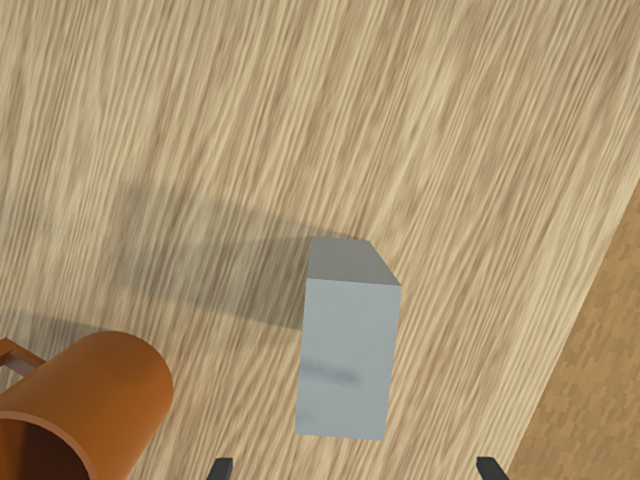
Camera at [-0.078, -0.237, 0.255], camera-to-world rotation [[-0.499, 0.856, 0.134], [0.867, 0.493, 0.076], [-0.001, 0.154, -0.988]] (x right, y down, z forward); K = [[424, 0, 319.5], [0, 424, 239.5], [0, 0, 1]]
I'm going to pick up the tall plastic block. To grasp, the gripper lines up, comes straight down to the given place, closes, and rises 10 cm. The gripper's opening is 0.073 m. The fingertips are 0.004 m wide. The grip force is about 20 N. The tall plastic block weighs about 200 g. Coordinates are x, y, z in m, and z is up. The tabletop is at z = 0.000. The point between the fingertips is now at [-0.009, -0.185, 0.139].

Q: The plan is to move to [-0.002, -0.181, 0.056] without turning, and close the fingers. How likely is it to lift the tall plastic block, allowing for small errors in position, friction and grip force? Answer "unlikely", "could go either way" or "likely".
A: likely
